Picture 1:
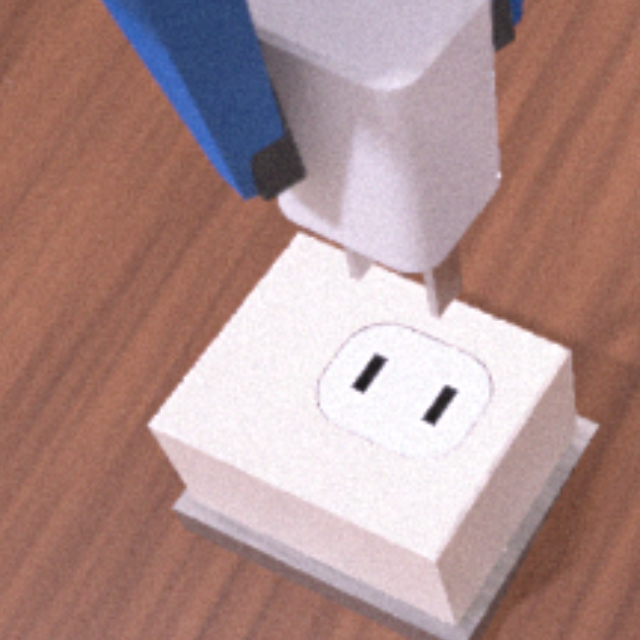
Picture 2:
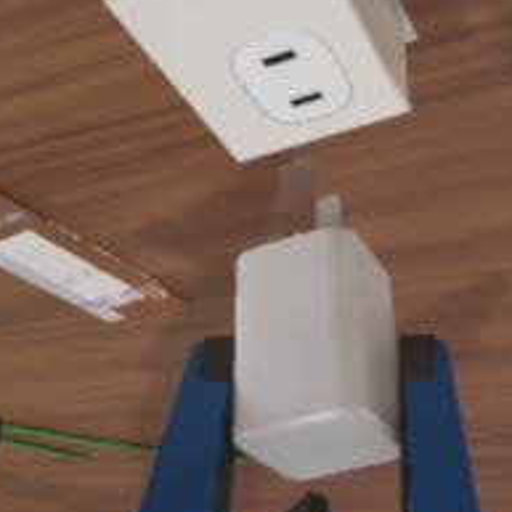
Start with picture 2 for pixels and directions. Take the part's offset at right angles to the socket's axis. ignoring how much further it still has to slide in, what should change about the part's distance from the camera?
make it closer
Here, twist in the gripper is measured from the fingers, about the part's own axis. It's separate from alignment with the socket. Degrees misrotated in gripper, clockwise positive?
-21°
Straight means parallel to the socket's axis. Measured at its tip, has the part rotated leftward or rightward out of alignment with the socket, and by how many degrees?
Leftward, 3°
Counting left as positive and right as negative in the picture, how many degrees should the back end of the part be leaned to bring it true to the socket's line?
3°
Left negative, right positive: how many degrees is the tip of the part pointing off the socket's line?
-3°
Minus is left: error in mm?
4.0 mm
